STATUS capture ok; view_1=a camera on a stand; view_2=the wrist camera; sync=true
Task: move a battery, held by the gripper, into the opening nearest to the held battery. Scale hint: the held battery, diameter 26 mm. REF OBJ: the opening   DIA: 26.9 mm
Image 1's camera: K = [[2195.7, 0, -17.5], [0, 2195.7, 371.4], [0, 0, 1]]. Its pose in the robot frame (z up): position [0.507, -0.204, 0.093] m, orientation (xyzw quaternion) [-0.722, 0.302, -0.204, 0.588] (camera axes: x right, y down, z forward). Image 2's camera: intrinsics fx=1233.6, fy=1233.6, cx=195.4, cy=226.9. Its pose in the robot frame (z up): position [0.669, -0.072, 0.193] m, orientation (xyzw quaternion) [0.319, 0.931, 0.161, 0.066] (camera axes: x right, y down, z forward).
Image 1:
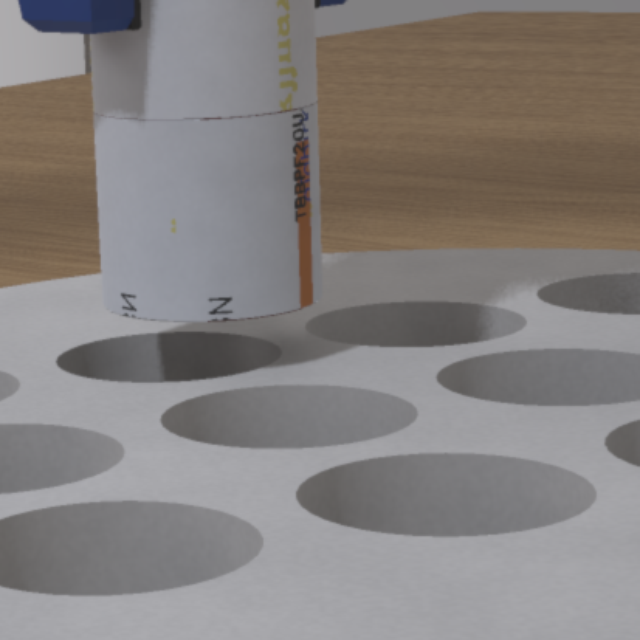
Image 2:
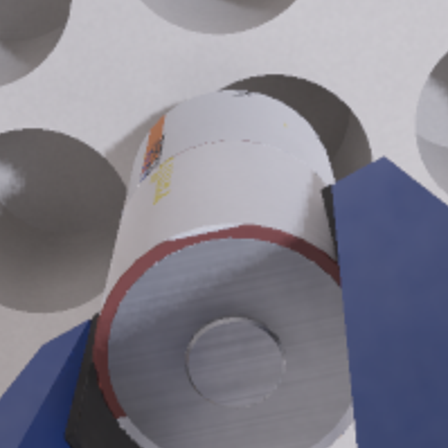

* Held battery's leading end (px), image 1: (212, 301)
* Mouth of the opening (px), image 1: (168, 355)
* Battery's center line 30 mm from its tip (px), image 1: (202, 47)
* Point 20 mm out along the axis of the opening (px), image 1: (161, 189)
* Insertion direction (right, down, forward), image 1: [0.06, 0.97, 0.22]
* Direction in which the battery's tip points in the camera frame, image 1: [0.06, 0.97, 0.22]
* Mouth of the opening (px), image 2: (272, 172)
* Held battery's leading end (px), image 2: (231, 187)
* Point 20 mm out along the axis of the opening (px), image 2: (278, 223)
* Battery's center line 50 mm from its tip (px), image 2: (235, 358)
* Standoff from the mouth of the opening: 6.2 mm
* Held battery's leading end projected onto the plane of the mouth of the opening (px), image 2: (231, 172)
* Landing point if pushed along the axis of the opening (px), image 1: (214, 352)
